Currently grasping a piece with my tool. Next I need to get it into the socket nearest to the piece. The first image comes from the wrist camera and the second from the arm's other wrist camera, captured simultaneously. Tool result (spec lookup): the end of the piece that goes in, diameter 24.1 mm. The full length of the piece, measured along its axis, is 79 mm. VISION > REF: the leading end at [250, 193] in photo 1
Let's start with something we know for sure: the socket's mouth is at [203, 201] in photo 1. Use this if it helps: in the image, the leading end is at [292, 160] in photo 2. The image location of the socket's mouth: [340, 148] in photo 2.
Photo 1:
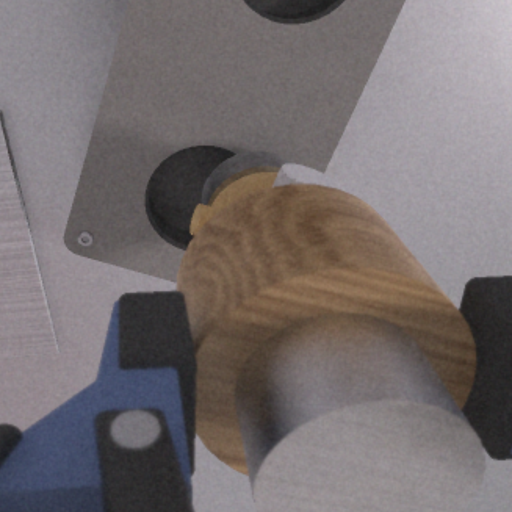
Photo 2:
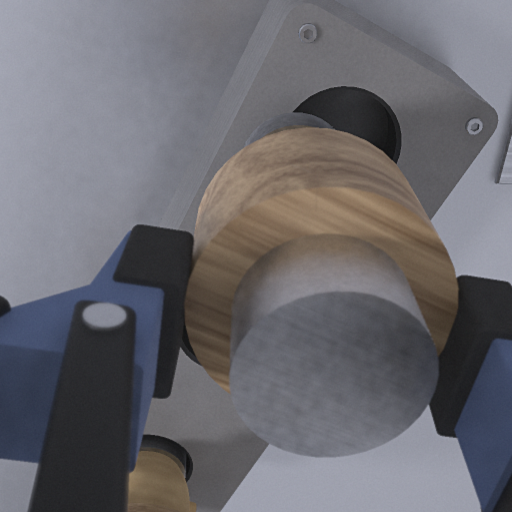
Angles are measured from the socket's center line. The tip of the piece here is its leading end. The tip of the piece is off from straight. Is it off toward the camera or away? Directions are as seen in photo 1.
toward
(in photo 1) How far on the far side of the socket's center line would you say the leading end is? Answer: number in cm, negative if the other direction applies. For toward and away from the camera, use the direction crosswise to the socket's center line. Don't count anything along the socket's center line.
-0.06
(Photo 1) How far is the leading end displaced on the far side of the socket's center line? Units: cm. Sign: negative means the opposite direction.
-0.06
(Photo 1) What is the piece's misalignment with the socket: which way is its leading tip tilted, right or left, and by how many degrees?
Left, 1.8 degrees
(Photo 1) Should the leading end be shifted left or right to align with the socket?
Left
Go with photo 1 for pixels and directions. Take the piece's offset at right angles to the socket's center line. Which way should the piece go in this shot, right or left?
It should go left.
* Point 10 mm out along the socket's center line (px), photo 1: [205, 218]
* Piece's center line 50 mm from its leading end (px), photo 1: [303, 325]
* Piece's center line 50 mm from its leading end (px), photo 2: [313, 267]
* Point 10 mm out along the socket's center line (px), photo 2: [347, 165]
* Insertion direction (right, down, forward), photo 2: [-0.08, -0.55, 0.83]
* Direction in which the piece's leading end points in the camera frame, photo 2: [-0.04, -0.51, 0.86]
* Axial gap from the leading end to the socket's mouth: 0.31 cm
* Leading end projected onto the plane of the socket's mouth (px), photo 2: [291, 155]
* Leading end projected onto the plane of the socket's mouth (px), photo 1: [248, 188]
